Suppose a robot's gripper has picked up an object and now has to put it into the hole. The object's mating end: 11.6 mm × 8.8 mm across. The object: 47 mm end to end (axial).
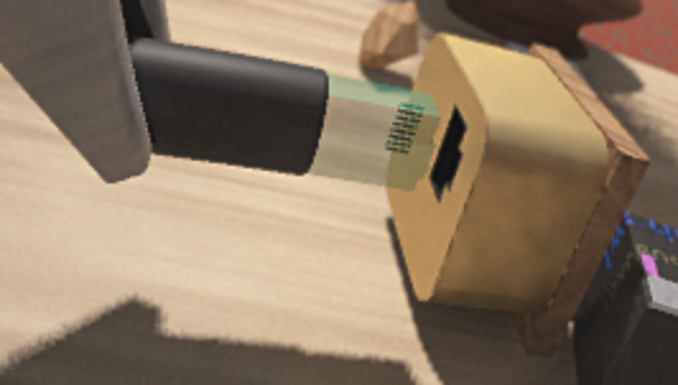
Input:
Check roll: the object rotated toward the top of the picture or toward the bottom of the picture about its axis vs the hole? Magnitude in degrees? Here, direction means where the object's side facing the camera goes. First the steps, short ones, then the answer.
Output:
Across its tip, its midline runs from x=410, y=178 to x=437, y=106
Matched to the hole, that would run from x=410, y=179 to x=436, y=105
So it's rolled about 2° toward the bottom of the picture
Answer: down, 2°

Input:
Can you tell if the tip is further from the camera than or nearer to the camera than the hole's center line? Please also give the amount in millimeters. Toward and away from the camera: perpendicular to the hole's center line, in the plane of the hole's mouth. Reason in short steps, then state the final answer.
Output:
Tip at x=423, y=143, hole at x=447, y=153
Gap along the axis ≈ 5.9 mm
Pushed straight in, it lands at x=463, y=151
Its miss has a component of 15.6 px nearer to the camera
Scale that way ≈ 2.36 px/mm
Offset = 15.6 / 2.36 = 6.6 mm
Answer: nearer, 6.6 mm

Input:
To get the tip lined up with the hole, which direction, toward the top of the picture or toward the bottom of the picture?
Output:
down

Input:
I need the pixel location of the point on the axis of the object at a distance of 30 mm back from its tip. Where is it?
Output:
x=202, y=104

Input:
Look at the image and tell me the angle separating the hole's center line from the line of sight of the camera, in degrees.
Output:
71°

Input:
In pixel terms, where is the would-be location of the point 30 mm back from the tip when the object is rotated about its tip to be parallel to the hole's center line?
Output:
x=202, y=104
